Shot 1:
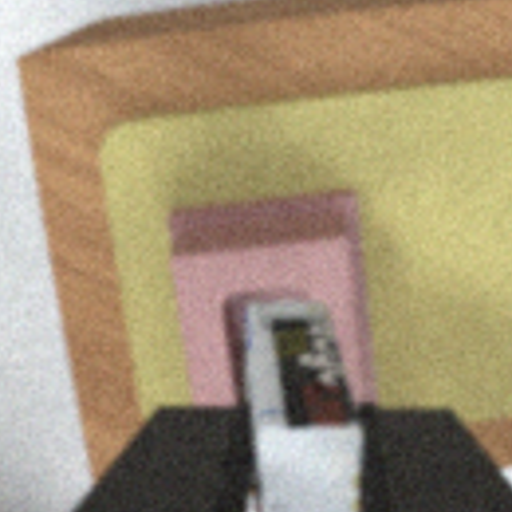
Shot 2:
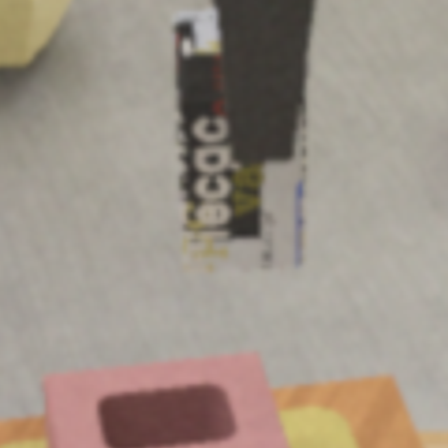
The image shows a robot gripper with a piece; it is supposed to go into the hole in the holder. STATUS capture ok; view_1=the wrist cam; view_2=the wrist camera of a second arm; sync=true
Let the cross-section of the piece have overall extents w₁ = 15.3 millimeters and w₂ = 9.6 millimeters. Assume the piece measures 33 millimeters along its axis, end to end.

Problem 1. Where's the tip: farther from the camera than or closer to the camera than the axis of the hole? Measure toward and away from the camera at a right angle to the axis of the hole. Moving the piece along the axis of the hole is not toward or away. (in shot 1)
closer

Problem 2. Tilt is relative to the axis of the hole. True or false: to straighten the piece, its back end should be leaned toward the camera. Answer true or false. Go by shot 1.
true

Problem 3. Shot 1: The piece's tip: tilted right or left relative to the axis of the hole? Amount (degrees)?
5° left

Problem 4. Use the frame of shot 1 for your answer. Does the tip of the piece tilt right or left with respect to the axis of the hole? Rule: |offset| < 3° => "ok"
left

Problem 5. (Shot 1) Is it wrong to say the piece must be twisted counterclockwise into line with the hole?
No

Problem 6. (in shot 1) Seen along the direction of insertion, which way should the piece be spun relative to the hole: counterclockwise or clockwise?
It should be spun counterclockwise.

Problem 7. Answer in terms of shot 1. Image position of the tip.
x=287, y=362

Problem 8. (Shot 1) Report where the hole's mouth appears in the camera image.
x=272, y=350

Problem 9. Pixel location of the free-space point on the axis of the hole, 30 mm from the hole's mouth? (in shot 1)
x=264, y=434

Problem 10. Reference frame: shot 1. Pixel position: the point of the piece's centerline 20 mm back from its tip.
x=299, y=436

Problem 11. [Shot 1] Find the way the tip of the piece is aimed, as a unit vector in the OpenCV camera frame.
[-0.08, -0.34, 0.93]

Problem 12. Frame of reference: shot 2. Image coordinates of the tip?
x=241, y=247

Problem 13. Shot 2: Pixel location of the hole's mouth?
x=166, y=417

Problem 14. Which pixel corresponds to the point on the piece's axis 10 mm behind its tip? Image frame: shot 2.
x=241, y=186

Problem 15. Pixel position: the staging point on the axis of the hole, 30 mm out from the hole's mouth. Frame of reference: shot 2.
x=166, y=239

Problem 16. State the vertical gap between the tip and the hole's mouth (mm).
30

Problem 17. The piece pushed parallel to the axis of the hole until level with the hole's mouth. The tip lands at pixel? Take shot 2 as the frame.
x=237, y=427

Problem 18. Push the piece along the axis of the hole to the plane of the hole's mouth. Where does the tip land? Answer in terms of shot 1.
x=291, y=286

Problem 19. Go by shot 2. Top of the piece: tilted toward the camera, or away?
Toward

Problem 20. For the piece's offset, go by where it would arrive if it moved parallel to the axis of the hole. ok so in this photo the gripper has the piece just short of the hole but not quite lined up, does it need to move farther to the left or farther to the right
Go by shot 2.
farther to the left
